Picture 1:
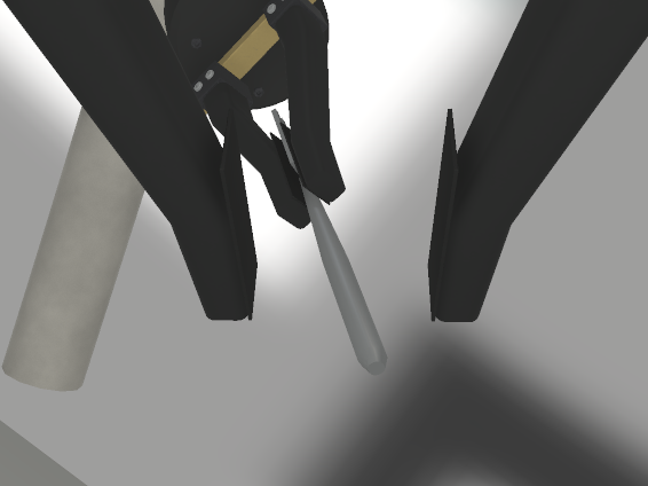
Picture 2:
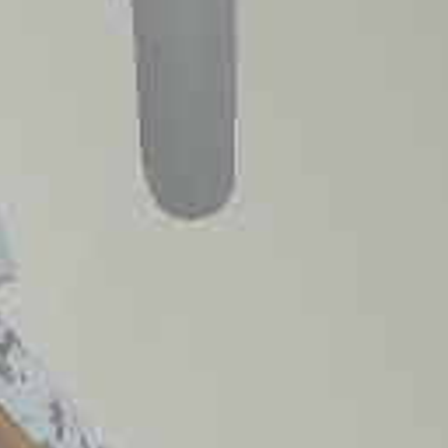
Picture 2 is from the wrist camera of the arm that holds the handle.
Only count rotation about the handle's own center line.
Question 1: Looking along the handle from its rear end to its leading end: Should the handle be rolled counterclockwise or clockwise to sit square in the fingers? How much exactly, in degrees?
clockwise, 15°
